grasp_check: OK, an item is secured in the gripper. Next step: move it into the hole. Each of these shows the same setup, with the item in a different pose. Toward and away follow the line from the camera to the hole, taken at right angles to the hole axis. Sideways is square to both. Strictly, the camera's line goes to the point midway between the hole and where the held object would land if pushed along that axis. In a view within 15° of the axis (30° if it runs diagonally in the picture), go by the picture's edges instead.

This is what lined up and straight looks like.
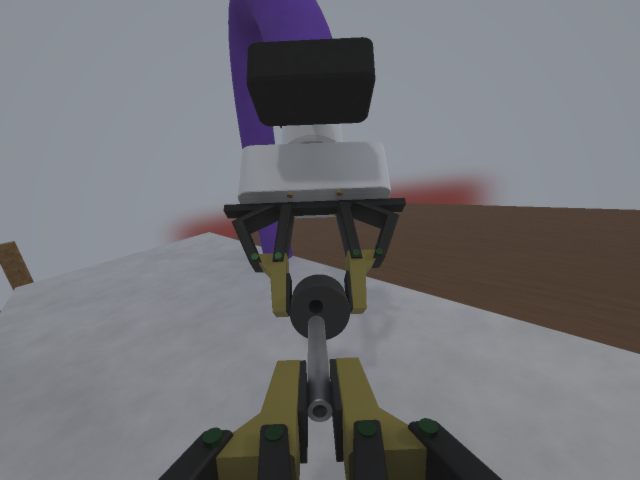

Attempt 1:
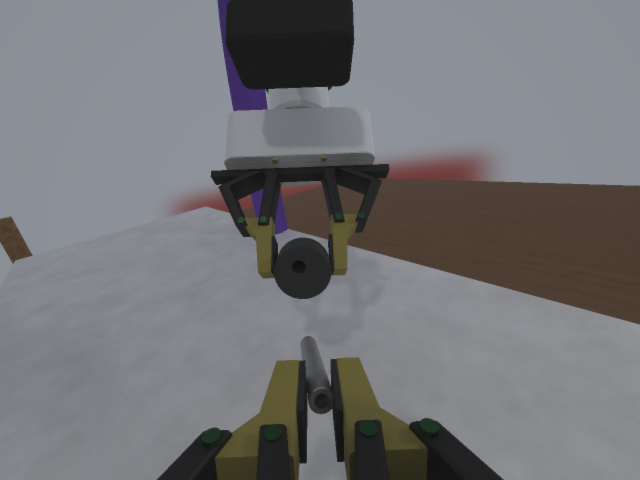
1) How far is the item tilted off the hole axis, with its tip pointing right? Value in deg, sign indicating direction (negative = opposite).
-3
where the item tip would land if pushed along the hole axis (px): (308, 308)
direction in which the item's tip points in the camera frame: [-0.10, 0.04, 0.99]

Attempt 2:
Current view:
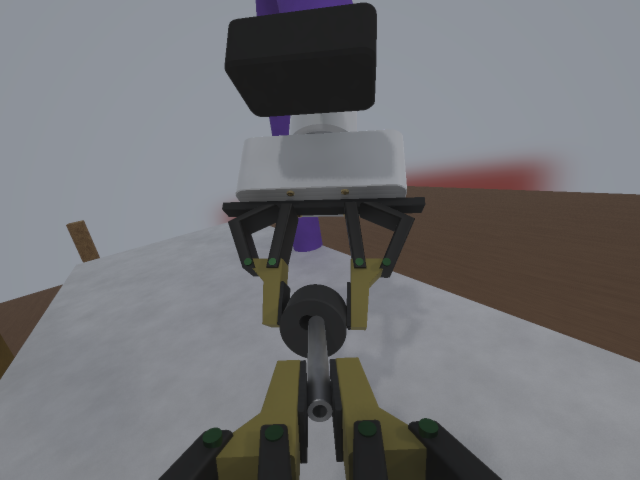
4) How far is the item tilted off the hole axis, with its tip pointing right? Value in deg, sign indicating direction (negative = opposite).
-7
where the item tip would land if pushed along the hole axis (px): (316, 322)
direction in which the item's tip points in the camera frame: [-0.02, -0.20, 0.98]

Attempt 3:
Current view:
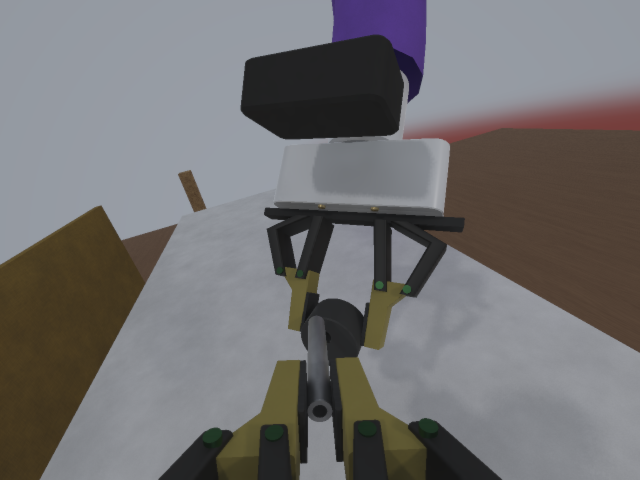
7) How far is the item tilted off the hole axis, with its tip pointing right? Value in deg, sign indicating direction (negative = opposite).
-16
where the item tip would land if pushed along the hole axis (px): (324, 311)
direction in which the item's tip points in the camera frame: [-0.02, -0.20, 0.98]

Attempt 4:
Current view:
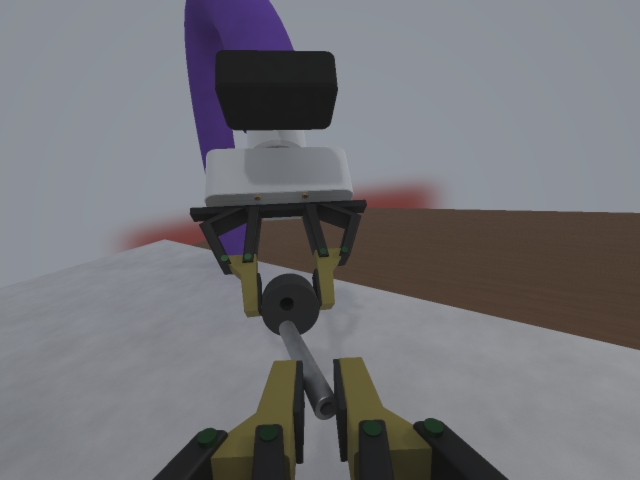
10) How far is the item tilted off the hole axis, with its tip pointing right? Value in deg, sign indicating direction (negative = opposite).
-9
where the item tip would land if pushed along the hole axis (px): (284, 306)
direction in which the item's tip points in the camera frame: [-0.30, -0.15, 0.94]

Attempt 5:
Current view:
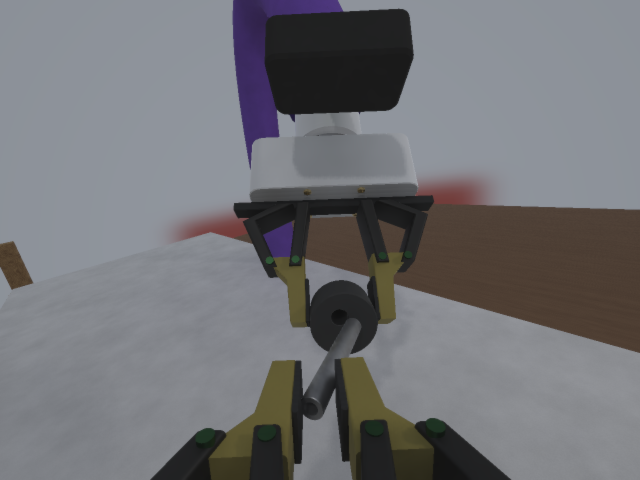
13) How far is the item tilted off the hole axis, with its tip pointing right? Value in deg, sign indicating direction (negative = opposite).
20
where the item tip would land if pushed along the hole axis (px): (352, 321)
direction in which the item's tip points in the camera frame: [0.34, -0.18, 0.92]

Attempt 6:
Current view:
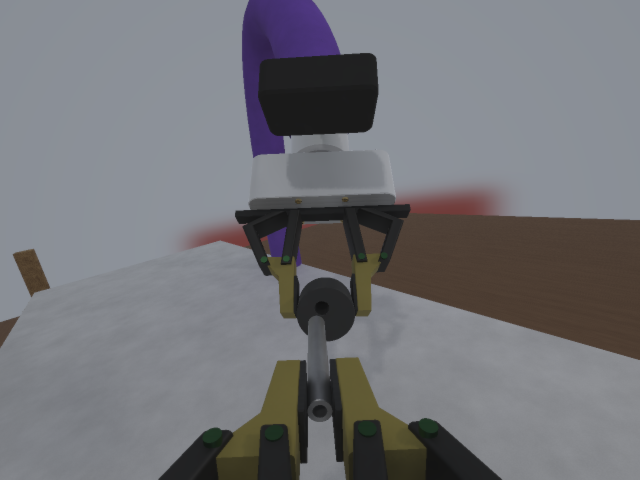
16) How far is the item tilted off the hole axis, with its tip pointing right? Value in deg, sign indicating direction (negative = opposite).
-2
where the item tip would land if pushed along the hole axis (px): (317, 304)
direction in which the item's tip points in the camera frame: [-0.02, -0.20, 0.98]

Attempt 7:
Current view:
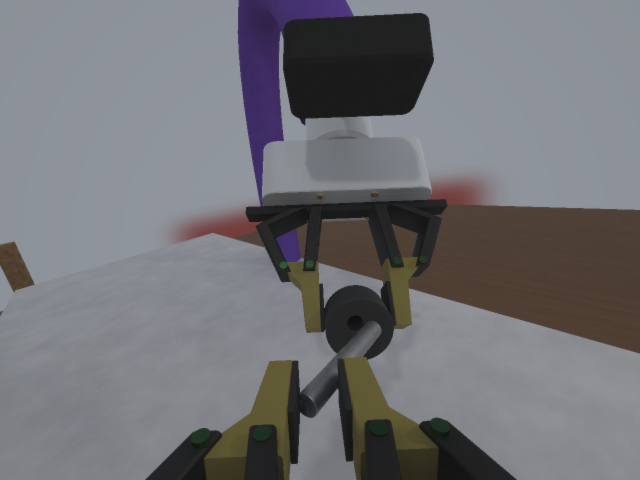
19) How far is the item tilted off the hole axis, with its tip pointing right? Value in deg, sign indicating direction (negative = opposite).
30
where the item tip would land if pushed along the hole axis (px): (370, 322)
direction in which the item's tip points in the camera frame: [0.53, -0.17, 0.83]
